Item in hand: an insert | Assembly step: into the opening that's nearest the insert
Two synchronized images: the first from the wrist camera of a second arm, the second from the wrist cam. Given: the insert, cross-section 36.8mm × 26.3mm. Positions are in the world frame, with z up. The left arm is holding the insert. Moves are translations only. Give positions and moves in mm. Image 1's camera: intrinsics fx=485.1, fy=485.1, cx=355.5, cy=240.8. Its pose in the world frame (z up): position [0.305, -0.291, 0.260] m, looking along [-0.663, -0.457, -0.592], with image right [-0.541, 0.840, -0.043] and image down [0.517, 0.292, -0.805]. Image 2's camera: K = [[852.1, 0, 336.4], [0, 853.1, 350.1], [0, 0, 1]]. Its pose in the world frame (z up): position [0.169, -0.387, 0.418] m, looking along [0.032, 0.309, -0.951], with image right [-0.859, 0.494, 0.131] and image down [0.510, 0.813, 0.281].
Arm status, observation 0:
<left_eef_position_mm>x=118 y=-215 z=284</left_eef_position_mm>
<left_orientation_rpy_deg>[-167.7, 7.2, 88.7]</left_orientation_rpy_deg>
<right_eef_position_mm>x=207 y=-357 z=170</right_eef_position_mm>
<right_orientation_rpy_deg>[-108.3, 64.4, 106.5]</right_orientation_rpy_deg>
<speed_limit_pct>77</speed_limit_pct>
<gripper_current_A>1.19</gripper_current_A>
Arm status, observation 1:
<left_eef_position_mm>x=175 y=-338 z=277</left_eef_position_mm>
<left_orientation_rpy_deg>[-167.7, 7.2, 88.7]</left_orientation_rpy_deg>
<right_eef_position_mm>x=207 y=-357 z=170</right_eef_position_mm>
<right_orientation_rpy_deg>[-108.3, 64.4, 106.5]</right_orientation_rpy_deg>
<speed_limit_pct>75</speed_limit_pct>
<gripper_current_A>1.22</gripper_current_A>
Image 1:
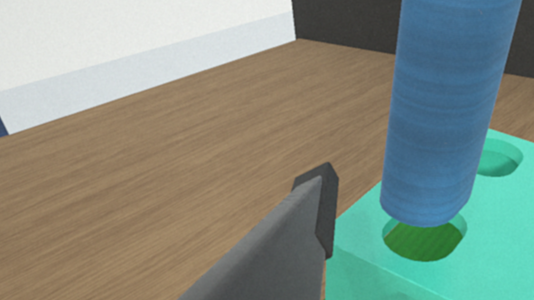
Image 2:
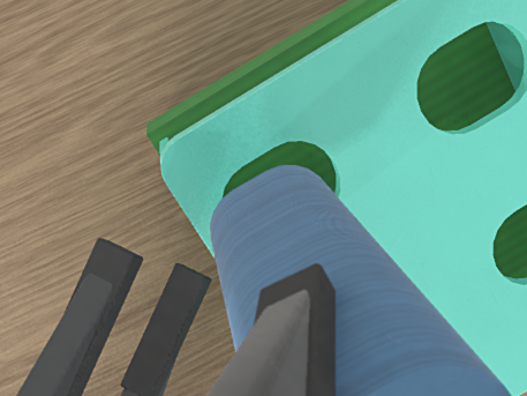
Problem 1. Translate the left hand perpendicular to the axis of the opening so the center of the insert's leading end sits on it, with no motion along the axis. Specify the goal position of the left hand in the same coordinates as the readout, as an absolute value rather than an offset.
x=169 y=-338 z=277
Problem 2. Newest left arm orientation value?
[-167.7, 7.2, 88.7]
